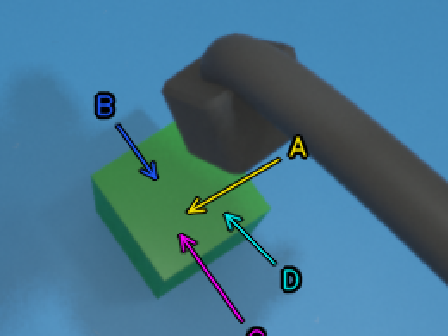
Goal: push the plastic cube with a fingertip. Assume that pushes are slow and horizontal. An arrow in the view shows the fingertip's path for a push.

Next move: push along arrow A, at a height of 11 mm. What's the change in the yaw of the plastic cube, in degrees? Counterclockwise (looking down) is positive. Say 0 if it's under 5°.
0
